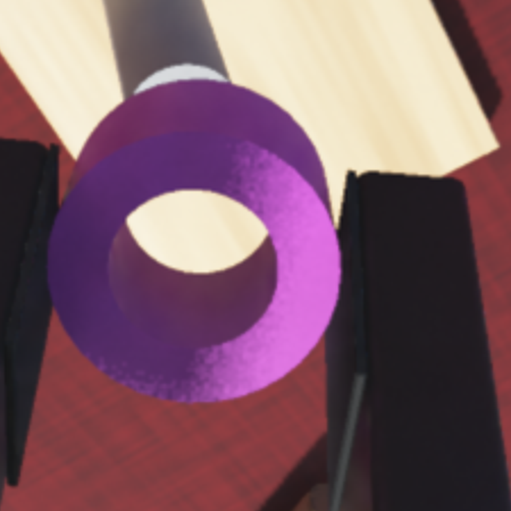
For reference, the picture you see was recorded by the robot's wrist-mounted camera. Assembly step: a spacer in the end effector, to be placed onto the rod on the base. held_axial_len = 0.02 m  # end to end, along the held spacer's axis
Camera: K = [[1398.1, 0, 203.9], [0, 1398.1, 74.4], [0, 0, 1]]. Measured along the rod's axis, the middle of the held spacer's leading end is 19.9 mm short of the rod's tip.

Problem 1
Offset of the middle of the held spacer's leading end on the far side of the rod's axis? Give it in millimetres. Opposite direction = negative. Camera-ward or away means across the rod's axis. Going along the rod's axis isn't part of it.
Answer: 0
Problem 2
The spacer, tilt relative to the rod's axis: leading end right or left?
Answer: Right
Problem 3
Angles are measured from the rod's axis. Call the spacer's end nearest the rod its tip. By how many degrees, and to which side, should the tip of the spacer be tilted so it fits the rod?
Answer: 7.0° to the left
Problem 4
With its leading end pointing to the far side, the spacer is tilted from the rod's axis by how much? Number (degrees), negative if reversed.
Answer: 16.3
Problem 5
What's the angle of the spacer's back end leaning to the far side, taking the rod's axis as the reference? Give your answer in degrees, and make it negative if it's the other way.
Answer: -16.3
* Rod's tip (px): (183, 114)
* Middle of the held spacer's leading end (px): (199, 202)
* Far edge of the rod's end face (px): (195, 159)
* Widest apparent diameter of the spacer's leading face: 259 px
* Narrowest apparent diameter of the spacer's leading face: 241 px
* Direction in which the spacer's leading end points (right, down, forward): [0.03, -0.27, 0.96]
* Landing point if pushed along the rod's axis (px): (175, 114)
